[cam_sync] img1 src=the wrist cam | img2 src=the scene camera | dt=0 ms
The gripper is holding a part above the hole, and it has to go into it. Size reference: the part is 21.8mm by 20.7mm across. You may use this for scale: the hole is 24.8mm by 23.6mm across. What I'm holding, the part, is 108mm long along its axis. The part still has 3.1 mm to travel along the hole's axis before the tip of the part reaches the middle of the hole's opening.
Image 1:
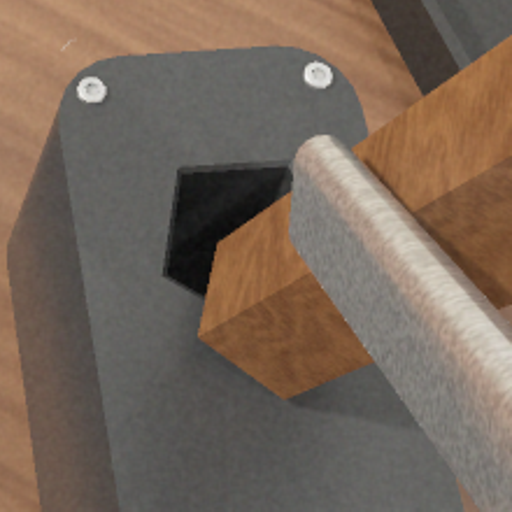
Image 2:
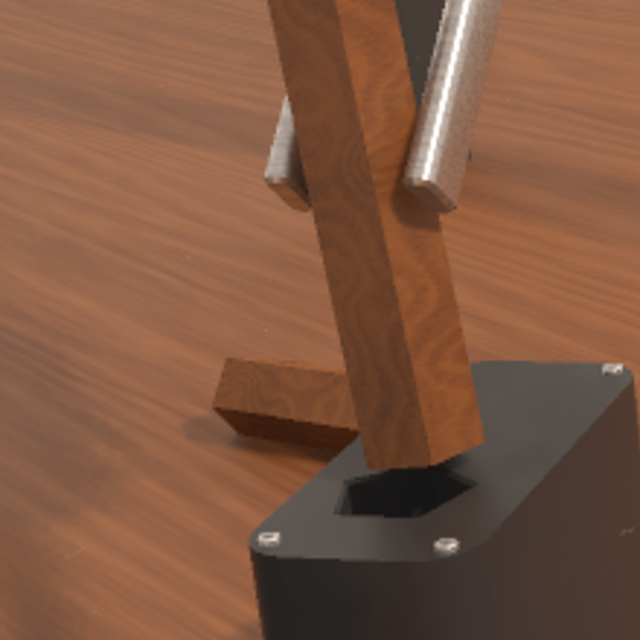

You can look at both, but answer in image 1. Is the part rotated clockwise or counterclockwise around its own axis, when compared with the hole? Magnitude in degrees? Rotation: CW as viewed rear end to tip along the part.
Clockwise, 4°
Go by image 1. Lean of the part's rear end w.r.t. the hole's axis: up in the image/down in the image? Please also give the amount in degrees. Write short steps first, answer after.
Tip at (273, 312)
50 mm back along its center line: (452, 214)
If it were straight, that would be at (393, 186)
The difference has a component of 26.9 px down in the image
At about 9.06 px/mm, that's 26.9 / 9.06 = 3.0 mm
Its rear end leans asin(3.0 / 50) = 3° that way, so its tip points up in the image
=> Down, 3°
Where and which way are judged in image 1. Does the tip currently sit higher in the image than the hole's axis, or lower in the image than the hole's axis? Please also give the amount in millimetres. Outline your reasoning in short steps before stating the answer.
Tip at (273, 312), hole at (251, 239)
Gap along the axis ≈ 3.1 mm
Pushed straight in, it lands at (267, 318)
Its miss has a component of 80.1 px down in the image
Scale that way ≈ 7.16 px/mm
Offset = 80.1 / 7.16 = 11.2 mm
=> Lower, 11.2 mm
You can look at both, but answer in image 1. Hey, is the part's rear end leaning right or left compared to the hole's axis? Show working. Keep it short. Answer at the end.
Tip at (273, 312)
50 mm back along its center line: (452, 214)
If it were straight, that would be at (393, 186)
The difference has a component of 55.0 px right
At about 9.36 px/mm, that's 55.0 / 9.36 = 5.9 mm
Its rear end leans asin(5.9 / 50) = 7° that way, so its tip points left
=> Right
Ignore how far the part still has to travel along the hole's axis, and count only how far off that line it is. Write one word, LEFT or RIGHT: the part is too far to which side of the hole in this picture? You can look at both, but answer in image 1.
RIGHT
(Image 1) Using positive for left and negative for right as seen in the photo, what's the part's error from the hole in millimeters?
-0.7 mm
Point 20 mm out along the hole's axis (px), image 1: (289, 191)
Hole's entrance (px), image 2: (401, 491)
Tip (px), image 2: (424, 451)
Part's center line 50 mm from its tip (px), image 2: (368, 185)
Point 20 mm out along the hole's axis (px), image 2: (387, 386)
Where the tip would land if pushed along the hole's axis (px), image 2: (426, 467)
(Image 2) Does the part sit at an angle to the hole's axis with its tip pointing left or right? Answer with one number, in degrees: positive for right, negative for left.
+4
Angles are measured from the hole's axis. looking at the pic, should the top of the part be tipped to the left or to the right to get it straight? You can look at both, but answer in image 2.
right
